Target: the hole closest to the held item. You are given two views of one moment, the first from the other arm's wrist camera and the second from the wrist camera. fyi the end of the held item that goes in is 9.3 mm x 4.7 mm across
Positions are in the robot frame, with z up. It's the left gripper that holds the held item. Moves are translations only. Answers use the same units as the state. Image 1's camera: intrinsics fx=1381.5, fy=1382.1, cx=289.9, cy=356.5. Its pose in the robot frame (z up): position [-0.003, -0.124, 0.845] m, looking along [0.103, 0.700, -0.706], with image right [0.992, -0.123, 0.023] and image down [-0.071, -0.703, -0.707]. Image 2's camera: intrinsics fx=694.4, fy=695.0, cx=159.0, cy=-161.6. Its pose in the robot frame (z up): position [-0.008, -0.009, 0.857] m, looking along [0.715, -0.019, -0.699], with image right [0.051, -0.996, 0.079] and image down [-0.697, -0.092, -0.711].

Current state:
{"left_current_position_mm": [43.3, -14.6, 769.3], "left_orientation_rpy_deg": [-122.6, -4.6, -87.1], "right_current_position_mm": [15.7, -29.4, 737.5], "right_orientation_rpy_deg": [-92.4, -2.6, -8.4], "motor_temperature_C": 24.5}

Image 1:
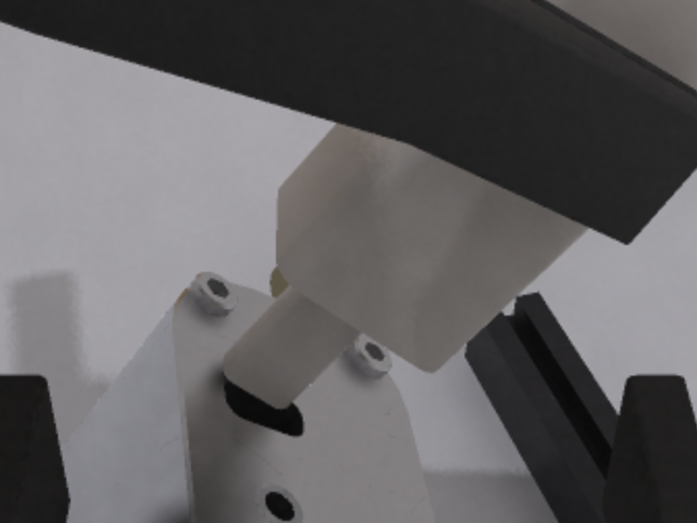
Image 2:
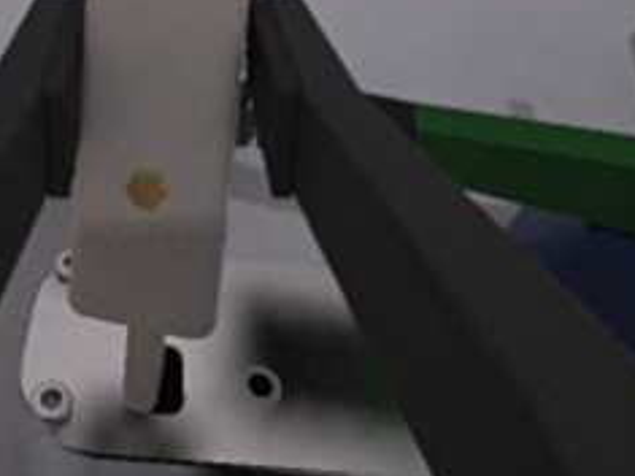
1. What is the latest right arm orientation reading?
[-92.4, -2.6, -8.4]
